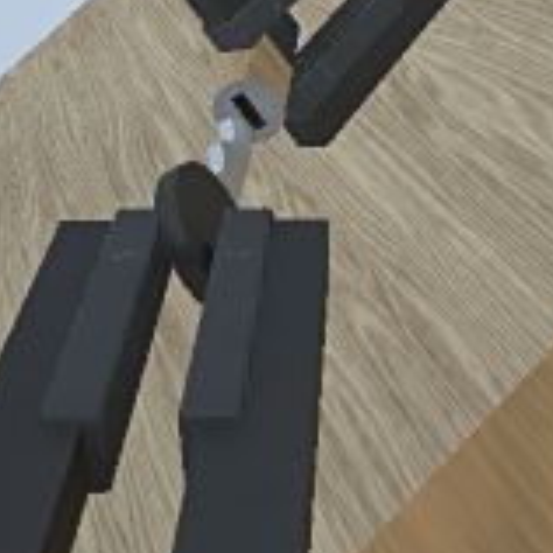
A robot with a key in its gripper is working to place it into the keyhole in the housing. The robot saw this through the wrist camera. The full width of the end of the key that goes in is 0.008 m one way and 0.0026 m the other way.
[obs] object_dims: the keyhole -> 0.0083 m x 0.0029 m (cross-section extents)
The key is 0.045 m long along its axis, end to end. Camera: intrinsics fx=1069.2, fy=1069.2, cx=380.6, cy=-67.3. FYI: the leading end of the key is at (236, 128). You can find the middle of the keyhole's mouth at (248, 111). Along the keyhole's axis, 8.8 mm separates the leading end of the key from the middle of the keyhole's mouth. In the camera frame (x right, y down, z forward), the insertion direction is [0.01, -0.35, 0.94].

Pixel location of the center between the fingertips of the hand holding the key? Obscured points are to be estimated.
(197, 241)
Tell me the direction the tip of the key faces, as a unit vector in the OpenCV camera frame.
[0.01, -0.31, 0.95]
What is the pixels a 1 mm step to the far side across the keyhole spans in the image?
4.6
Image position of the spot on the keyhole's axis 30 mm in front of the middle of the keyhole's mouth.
(225, 204)
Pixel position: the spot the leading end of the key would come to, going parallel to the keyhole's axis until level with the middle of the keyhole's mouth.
(243, 103)
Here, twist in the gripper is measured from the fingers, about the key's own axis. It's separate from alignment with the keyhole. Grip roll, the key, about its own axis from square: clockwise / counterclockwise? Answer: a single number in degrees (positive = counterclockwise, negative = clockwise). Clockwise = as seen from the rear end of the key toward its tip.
28
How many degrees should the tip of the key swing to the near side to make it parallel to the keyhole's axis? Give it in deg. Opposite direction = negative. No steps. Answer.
3
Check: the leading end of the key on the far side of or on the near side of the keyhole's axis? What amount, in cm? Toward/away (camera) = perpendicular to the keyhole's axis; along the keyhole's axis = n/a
Near side, 0.13 cm
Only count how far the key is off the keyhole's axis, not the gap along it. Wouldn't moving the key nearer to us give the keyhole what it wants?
No
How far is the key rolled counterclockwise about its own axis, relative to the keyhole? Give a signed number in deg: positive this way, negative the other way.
-4
